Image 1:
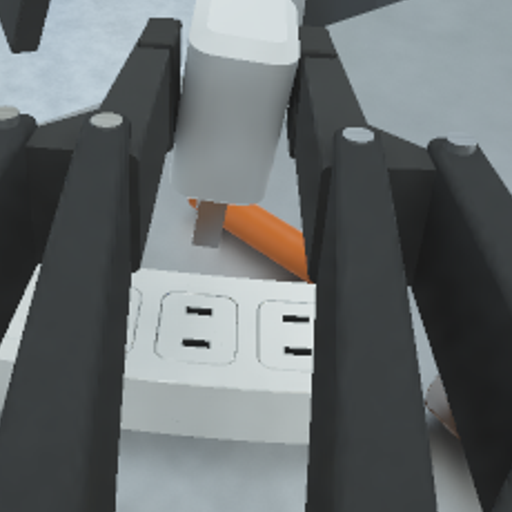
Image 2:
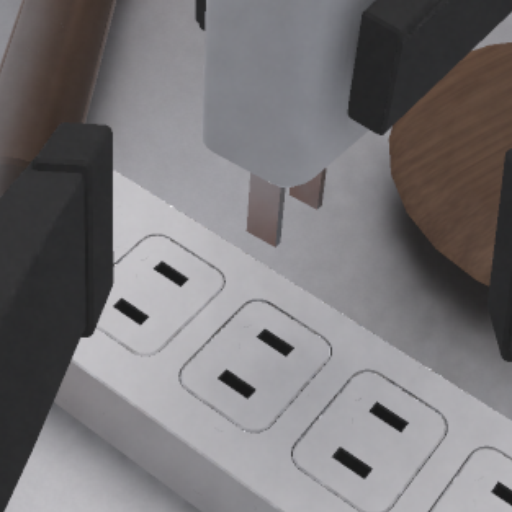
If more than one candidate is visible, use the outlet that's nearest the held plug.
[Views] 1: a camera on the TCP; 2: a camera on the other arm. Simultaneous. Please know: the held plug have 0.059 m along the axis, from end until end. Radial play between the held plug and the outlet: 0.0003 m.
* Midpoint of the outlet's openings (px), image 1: (197, 326)
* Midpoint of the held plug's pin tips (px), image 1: (206, 227)
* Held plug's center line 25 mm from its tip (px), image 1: (222, 146)
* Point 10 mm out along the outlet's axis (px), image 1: (200, 301)
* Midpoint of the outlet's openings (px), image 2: (256, 362)
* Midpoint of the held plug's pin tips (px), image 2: (284, 219)
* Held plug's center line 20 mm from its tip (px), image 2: (292, 132)
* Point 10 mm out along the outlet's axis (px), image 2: (258, 334)
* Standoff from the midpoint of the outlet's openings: 40.2 mm
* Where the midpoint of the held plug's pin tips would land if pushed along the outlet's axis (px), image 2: (272, 346)
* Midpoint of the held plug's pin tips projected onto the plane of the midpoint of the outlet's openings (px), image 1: (196, 340)

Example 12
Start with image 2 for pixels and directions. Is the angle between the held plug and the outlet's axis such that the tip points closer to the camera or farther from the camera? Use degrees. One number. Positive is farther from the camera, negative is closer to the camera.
-7.1

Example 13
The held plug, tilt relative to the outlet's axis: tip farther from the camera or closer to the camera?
Closer

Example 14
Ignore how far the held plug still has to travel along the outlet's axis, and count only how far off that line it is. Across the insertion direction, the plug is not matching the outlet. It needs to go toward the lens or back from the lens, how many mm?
Toward the lens, 4.3 mm.

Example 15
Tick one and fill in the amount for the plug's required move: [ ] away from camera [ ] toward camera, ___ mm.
Toward camera, 4.3 mm
